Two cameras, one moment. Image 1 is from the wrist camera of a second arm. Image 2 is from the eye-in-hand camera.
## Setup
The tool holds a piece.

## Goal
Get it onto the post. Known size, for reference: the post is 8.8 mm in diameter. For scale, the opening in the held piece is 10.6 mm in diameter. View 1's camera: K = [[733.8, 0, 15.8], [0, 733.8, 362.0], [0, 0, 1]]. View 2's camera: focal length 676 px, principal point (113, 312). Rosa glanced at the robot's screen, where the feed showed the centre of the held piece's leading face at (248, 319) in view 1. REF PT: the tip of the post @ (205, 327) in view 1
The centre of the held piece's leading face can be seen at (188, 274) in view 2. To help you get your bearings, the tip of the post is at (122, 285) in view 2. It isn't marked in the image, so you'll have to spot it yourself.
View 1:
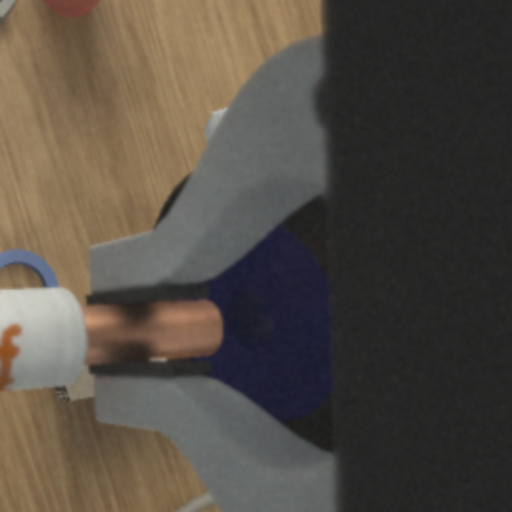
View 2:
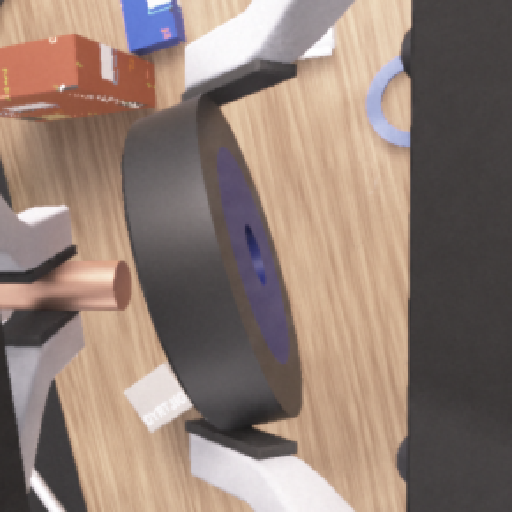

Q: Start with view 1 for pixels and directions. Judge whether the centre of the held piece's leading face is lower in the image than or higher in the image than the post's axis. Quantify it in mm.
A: 1.0 mm higher
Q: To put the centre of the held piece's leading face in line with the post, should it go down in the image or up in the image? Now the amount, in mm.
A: 1.0 mm down
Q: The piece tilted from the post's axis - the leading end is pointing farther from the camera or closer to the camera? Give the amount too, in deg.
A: 5° closer
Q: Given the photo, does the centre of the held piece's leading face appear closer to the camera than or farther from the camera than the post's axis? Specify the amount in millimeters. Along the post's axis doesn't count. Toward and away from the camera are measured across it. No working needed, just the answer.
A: 3.0 mm farther
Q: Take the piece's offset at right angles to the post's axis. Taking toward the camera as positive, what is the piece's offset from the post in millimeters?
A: -3.0 mm
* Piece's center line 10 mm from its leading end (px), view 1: (289, 302)
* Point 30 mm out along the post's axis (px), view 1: (347, 319)
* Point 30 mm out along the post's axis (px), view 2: (300, 284)
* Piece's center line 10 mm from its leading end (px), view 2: (244, 258)
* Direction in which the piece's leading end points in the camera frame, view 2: [-0.89, 0.25, 0.37]
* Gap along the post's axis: 11.0 mm
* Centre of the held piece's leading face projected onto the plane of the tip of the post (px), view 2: (128, 275)
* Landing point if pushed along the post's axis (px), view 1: (193, 322)
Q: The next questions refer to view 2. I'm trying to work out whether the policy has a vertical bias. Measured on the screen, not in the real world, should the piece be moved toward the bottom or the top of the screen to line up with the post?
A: Bottom
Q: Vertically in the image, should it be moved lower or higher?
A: Lower
